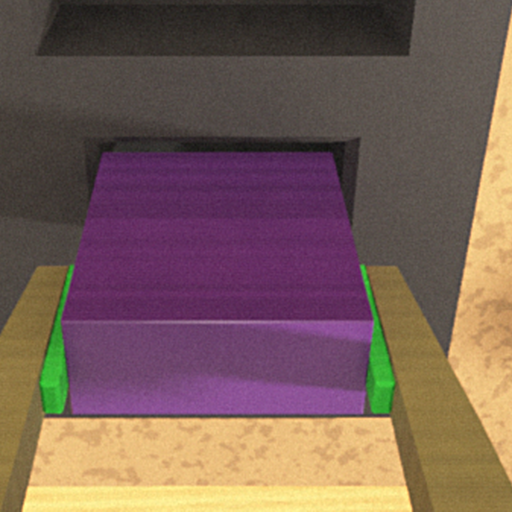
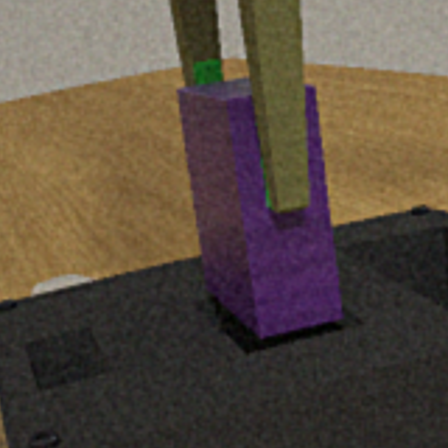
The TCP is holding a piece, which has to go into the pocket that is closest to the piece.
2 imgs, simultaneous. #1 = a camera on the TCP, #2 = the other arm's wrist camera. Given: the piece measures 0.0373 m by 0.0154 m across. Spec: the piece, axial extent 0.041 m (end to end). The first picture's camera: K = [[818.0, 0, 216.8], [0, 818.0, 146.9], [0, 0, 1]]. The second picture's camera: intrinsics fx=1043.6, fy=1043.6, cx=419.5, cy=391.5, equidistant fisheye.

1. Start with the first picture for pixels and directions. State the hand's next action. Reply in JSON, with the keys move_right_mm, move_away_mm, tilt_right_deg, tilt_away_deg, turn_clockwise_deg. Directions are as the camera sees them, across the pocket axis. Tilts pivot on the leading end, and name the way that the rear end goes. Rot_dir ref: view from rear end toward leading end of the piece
{"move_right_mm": 0.8, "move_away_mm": 1.1, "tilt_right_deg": 0, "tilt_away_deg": 0, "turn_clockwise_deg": 0}
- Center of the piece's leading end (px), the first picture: (217, 192)
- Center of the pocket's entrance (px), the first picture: (221, 196)
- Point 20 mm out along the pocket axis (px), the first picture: (222, 270)
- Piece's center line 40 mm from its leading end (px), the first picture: (217, 362)
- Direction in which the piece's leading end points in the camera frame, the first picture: [0.00, -0.48, 0.88]
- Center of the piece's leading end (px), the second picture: (269, 302)
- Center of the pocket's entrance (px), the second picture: (265, 306)
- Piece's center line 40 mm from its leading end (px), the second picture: (241, 93)
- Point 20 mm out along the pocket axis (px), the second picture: (250, 204)
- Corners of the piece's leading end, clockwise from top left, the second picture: (206, 289), (277, 273), (343, 318), (260, 339)
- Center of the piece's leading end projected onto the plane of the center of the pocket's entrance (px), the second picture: (269, 304)
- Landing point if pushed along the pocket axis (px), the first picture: (217, 191)
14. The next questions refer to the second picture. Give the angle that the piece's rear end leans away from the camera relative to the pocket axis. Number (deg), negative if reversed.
0
